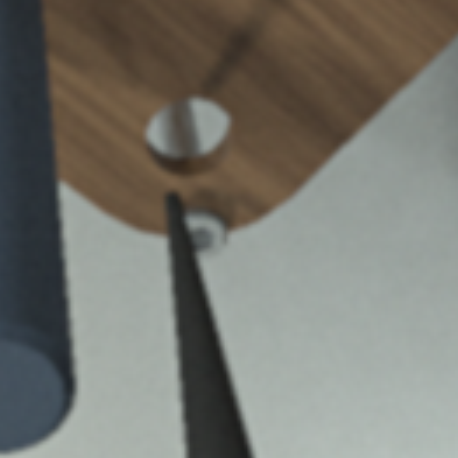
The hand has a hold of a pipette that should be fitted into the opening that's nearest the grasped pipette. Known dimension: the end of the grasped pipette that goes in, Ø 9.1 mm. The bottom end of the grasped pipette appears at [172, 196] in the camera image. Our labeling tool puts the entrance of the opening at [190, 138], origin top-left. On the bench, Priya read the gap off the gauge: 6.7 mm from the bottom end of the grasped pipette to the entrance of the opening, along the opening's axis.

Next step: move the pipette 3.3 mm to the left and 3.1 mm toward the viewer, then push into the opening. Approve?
Not yet. That move goes the wrong way. Tilt the pipette's back end 17° toward the viewer, pivoting on its tip. Move the pipette 3.3 mm to the right and 3.1 mm toward the viewer. Then guide it straight in.
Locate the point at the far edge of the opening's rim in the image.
[197, 175]
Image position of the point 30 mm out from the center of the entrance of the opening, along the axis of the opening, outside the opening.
[221, 280]
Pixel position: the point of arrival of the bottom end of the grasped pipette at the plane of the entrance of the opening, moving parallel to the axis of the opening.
[166, 167]
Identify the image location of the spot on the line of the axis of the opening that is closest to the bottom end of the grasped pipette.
[196, 166]
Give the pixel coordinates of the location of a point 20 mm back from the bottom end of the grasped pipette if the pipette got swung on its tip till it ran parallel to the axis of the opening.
[191, 294]
